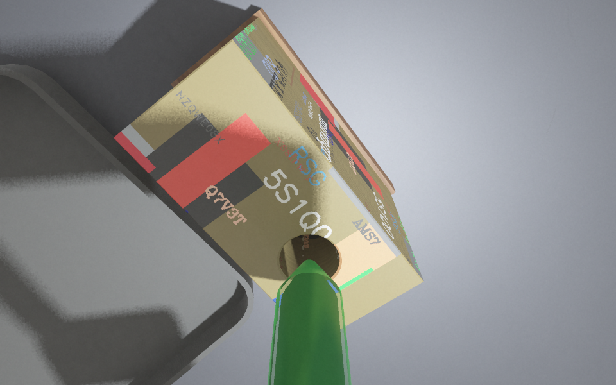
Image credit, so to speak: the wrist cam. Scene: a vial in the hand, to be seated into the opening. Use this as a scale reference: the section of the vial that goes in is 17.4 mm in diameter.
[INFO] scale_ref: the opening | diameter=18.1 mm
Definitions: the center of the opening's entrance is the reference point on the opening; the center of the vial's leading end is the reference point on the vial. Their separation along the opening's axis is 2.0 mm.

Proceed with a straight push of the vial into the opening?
Yes. It's lined up and straight, so push it straight in.
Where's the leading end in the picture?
(309, 265)
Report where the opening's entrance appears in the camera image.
(309, 261)
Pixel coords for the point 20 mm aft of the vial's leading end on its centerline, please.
(309, 311)
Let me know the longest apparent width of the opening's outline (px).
61
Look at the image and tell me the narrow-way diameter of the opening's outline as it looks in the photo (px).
51
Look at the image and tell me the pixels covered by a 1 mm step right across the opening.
3.4
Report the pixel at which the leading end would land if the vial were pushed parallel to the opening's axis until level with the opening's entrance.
(309, 261)
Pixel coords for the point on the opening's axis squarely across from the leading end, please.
(309, 265)
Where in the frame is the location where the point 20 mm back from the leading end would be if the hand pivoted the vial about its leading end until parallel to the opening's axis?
(309, 311)
